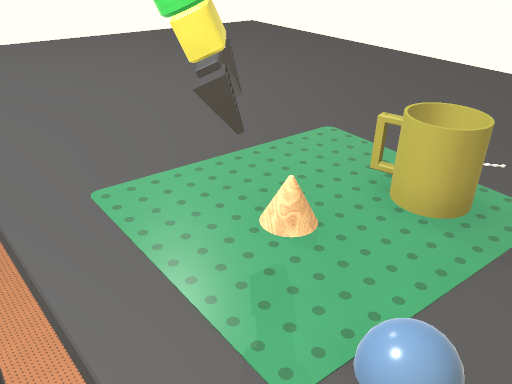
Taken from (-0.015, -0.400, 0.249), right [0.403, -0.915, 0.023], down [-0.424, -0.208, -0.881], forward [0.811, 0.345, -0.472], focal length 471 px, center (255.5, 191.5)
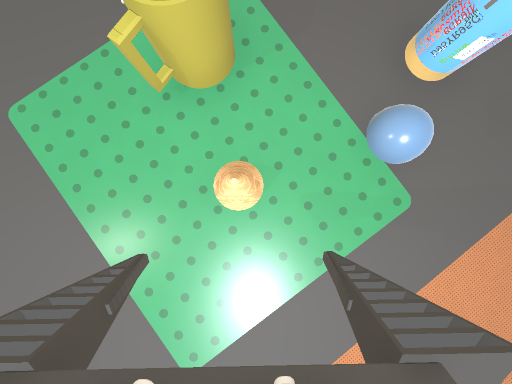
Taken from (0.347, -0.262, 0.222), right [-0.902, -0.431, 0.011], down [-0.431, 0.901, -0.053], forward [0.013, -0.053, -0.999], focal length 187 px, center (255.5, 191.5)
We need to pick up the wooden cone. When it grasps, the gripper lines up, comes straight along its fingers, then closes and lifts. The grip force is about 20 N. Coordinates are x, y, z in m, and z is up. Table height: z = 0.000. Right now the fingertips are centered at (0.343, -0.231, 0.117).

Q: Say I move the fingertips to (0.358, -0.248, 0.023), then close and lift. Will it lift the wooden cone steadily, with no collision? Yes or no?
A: No

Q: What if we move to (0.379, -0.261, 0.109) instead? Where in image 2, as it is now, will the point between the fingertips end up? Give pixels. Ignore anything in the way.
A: (204, 181)

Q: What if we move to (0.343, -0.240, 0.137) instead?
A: (240, 251)
